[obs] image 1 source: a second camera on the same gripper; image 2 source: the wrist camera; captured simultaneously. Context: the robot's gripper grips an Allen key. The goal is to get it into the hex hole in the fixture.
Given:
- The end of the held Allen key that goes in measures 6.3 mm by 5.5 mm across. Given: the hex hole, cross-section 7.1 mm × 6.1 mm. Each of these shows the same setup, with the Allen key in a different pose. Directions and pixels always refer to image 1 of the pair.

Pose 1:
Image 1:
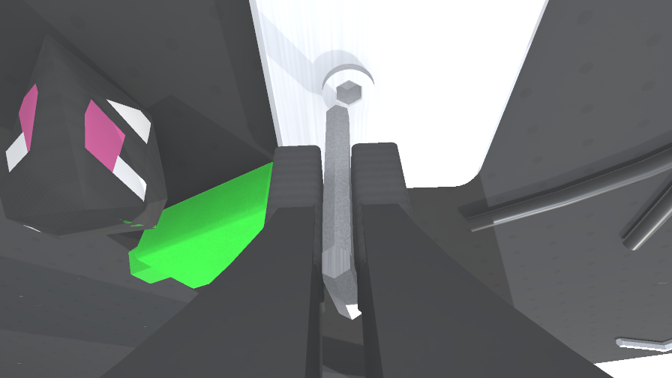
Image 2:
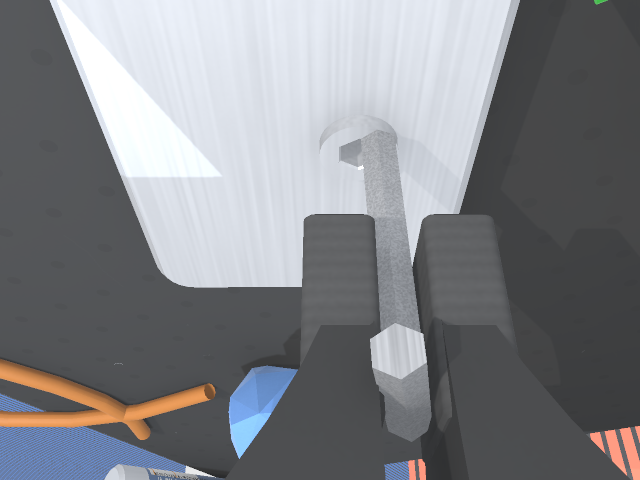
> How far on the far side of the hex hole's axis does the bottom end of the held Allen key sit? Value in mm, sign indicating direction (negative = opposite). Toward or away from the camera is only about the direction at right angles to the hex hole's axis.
4.7
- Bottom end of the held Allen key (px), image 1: [337, 113]
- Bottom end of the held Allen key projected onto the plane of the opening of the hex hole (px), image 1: [337, 110]

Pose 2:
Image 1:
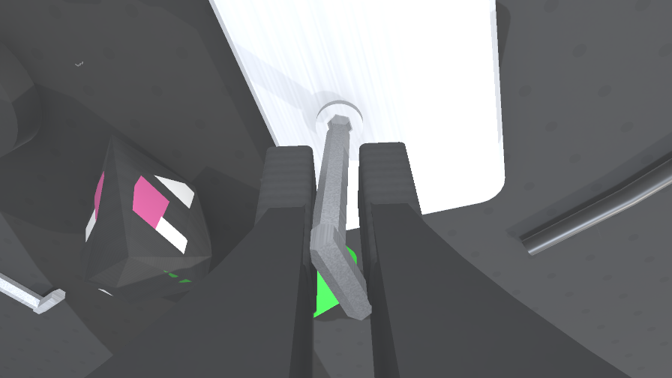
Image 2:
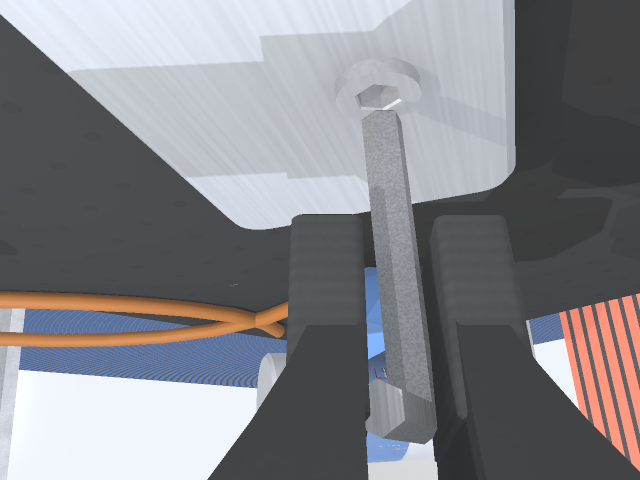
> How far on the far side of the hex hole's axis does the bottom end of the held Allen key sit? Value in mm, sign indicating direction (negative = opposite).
0.1
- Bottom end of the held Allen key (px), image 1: [338, 132]
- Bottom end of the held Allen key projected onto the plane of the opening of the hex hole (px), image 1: [339, 126]

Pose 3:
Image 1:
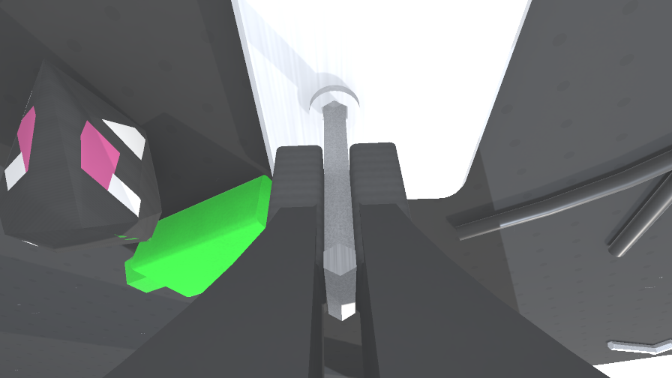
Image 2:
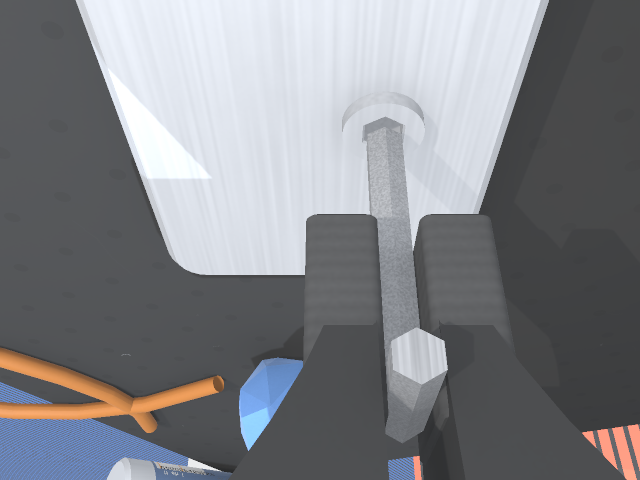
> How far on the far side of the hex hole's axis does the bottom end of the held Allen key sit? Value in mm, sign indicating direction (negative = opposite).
0.0
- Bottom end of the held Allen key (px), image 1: [334, 115]
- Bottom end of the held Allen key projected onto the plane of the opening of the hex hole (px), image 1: [334, 113]

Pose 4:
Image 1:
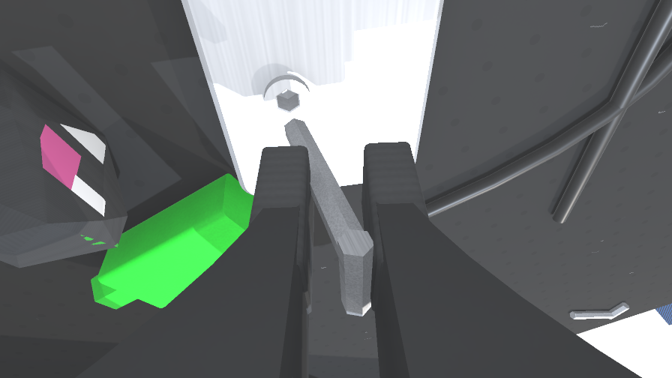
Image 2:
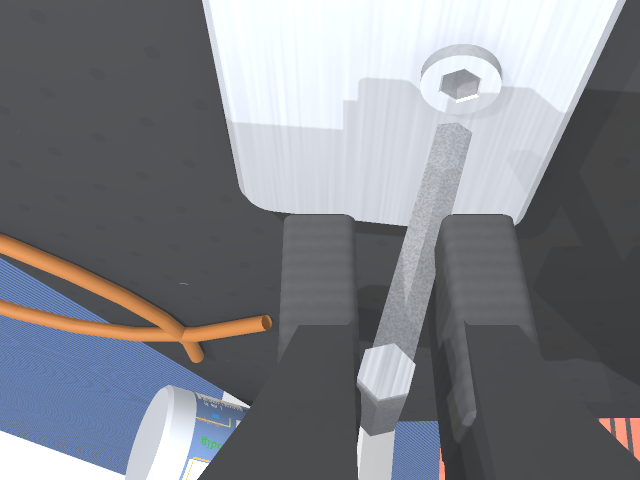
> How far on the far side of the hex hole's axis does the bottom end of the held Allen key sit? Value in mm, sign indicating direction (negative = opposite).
1.3
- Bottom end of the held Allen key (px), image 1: [294, 127]
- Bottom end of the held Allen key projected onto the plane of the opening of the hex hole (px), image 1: [291, 104]

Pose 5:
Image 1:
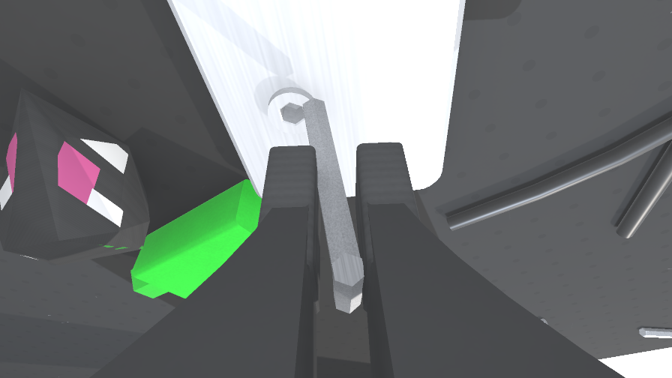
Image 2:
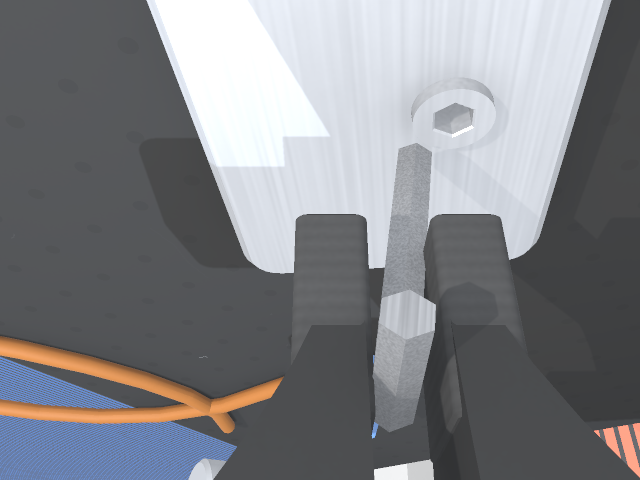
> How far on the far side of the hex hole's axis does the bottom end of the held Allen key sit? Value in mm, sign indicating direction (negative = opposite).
-5.6
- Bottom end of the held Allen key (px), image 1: [313, 106]
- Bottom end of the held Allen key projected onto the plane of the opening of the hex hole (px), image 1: [313, 98]

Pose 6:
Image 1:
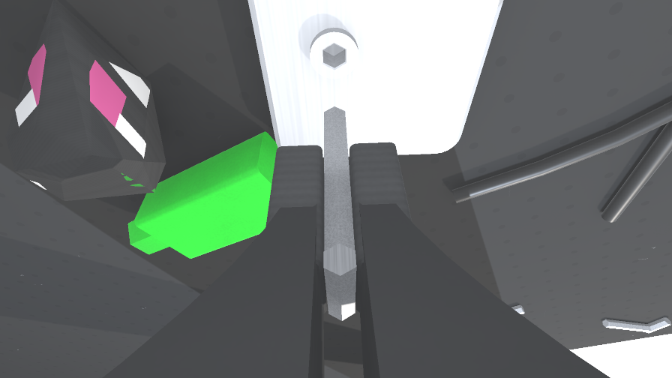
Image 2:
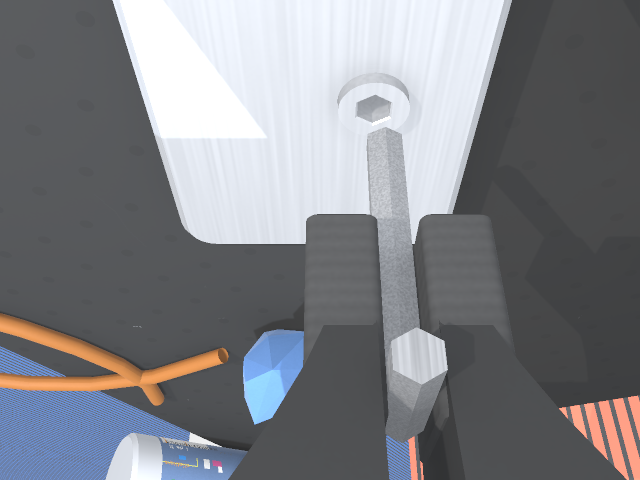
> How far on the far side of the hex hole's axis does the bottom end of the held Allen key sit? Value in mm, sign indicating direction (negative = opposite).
8.5
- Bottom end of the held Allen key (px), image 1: [334, 115]
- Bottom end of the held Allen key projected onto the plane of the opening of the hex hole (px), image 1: [333, 84]
